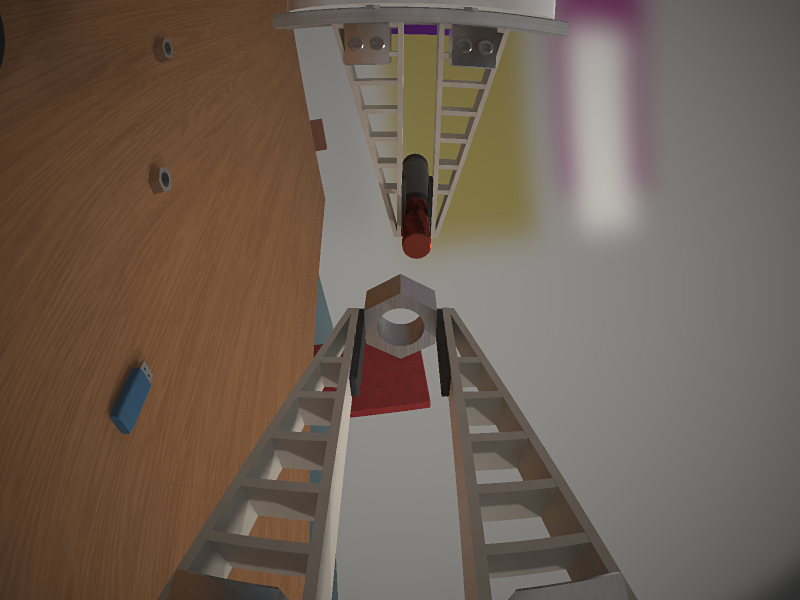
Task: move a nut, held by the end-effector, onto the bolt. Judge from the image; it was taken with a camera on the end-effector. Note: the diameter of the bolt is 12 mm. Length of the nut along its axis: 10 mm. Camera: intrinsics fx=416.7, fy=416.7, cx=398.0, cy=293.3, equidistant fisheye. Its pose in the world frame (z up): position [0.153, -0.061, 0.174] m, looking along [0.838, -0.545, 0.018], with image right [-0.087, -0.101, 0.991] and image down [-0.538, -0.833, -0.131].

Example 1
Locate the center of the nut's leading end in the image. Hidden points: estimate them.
(400, 306)

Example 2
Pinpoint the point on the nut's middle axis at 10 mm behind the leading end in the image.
(400, 327)

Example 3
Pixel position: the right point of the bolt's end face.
(431, 246)

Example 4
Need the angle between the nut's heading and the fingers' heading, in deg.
0 degrees

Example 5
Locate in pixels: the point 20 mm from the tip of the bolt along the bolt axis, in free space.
(417, 271)

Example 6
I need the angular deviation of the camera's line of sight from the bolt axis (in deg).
27 degrees

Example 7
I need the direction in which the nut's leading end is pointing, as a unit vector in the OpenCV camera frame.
[0.01, -0.54, 0.84]

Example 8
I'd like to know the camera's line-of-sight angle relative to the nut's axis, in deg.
35 degrees

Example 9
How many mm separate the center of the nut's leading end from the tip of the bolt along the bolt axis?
50.2 mm

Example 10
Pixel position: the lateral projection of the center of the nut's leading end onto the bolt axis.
(417, 323)

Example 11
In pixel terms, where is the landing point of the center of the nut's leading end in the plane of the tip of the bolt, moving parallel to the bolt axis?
(404, 232)

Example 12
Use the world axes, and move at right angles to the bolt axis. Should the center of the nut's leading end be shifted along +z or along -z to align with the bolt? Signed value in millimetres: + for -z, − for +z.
-4.4

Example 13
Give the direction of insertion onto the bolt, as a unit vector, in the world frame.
[0.99, 0.00, 0.12]

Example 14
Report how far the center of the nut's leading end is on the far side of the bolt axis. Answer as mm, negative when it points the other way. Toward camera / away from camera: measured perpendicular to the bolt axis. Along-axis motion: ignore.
-6.0

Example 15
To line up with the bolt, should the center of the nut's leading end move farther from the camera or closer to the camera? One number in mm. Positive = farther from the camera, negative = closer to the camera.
6.0

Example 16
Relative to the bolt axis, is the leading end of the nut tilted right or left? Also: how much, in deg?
Left, 1 degree

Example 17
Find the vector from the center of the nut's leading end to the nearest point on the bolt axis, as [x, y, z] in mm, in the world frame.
[-0.5, -6.5, 4.4]

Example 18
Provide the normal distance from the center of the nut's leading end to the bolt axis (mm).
7.8 mm
